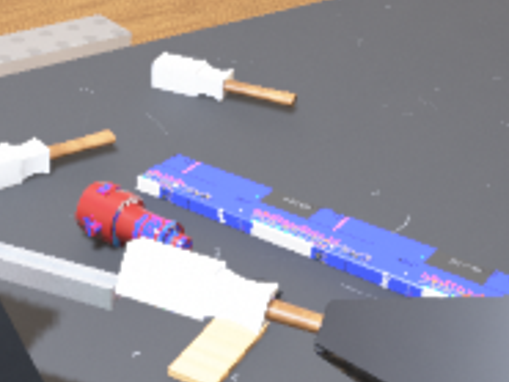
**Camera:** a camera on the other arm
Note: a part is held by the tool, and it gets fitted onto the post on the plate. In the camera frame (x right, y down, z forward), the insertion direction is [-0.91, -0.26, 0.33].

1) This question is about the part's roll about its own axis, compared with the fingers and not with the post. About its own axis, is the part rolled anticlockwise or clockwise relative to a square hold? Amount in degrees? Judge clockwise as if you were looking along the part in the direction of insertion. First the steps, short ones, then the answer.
Across its leading end, its midline runs from (122, 289) to (135, 239)
Square in the fingers, that would run from (120, 289) to (137, 240)
So it's rolled about 21° anticlockwise
So: Anticlockwise, 21°
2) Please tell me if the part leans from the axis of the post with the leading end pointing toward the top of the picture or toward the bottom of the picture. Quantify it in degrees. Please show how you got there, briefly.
Leading end at (128, 264)
50 mm back along its center line: (310, 322)
If it were straight, that would be at (311, 314)
The difference has a component of 7.8 px toward the bottom of the picture
At about 3.95 px/mm, that's 7.8 / 3.95 = 2.0 mm
Its rear end leans asin(2.0 / 50) = 2° that way, so its leading end points toward the top of the picture
So: Up, 2°
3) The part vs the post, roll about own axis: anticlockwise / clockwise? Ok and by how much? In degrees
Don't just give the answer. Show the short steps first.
Across its leading end, its midline runs from (122, 289) to (135, 239)
Matched to the post, that would run from (126, 285) to (131, 243)
So it's rolled about 25° clockwise
So: Clockwise, 25°
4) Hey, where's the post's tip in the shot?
(116, 293)
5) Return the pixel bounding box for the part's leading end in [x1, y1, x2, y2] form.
[114, 237, 142, 293]
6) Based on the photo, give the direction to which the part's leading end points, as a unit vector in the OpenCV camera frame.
[-0.92, -0.30, 0.25]
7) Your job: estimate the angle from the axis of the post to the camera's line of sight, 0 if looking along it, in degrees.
72°
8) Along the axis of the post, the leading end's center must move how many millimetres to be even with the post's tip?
1.8 mm
